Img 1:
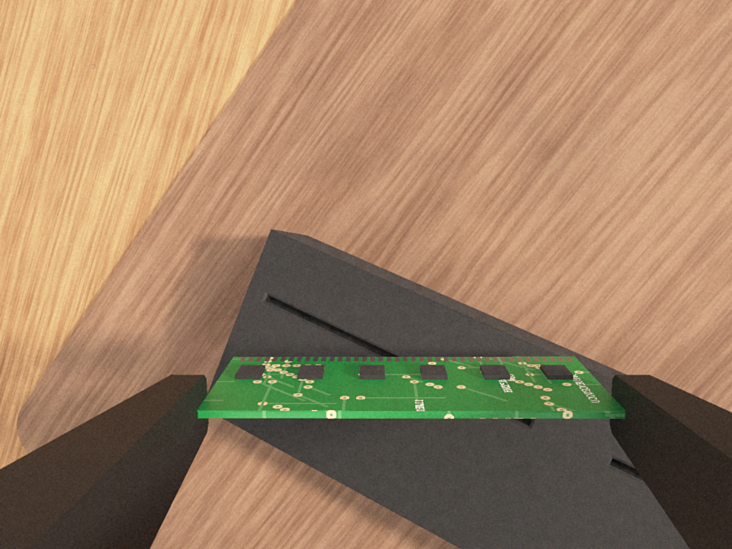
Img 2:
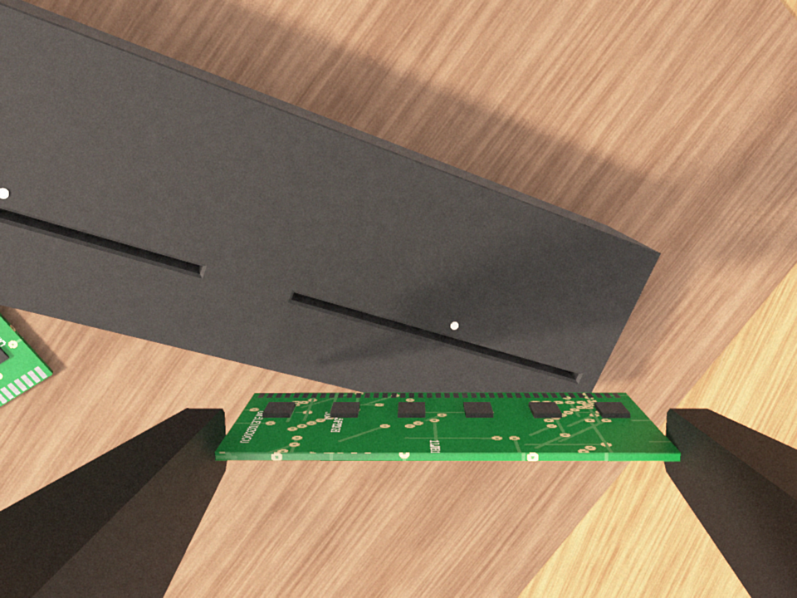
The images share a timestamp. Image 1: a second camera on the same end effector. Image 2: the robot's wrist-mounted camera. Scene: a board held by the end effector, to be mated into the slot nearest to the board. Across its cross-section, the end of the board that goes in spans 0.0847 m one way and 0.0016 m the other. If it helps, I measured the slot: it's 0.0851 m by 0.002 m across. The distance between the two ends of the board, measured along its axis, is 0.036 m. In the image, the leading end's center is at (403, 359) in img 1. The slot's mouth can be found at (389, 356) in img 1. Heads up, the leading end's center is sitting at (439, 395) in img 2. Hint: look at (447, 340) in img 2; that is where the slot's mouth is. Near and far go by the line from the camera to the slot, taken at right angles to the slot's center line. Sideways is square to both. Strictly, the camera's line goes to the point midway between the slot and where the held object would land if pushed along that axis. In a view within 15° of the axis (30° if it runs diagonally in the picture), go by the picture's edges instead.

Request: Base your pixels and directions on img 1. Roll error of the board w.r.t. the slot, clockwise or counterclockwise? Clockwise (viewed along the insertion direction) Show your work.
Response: Across its leading end, its midline runs from (241, 359) to (566, 359)
Matched to the slot, that would run from (251, 301) to (552, 415)
So it's rolled about 22° counterclockwise
Answer: counterclockwise
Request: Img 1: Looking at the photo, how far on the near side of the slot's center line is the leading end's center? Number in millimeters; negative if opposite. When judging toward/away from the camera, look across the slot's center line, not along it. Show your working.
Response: Img 1: leading end at (403, 359), slot at (389, 356)
Img 2: leading end at (439, 395), slot at (447, 340)
Let g be the gap along the axis, d the offset away from img 1's camera, and s the offset downward in img 1
s ≈ 2.0 mm
In img 1 it looks -3.0 mm out along the axis: 0.29 g + 0.96 d - 0.02 s = -3.0
In img 2 it looks 8.5 mm out along the axis: 0.52 g + 0.21 d - 0.83 s = 8.5
Solving: g = 23.7 mm, d = -10.2 mm
Answer: 10.2
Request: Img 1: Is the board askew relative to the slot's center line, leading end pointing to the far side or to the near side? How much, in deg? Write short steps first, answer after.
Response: Leading end at (403, 359)
30 mm back along its center line: (408, 403)
If it were straight, that would be at (367, 374)
The difference has a component of 26.1 px to the near side
At about 4.6 px/mm, that's 26.1 / 4.6 = 5.7 mm
Its tail end leans asin(5.7 / 30) = 11° that way, so its leading end points to the far side
Answer: 11° to the far side
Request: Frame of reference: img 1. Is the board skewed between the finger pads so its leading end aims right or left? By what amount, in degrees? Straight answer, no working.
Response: 0°
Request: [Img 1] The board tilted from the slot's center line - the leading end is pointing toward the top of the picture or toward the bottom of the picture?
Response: up
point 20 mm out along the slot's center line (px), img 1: (368, 364)
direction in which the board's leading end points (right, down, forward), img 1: [0.02, -0.18, 0.98]
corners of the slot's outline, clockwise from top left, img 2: (300, 295), (575, 373), (572, 379), (298, 302)
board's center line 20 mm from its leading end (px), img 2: (442, 425)
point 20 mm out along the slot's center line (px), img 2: (475, 375)
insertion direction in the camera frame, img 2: [-0.27, -0.35, 0.89]
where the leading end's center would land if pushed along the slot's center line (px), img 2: (409, 352)
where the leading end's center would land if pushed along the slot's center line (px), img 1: (424, 350)
